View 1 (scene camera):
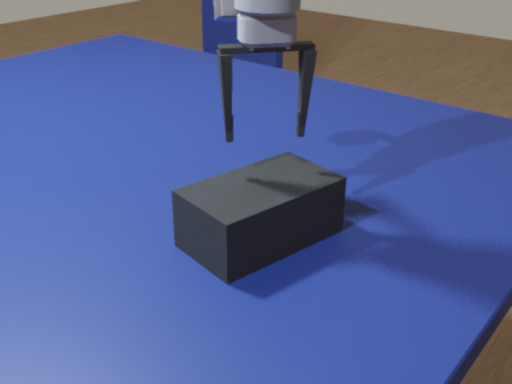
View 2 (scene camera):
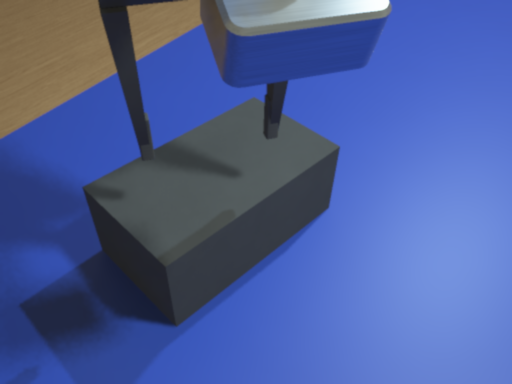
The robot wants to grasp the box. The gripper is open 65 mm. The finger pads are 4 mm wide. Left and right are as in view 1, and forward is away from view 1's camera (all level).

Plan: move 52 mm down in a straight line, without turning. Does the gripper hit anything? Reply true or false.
true
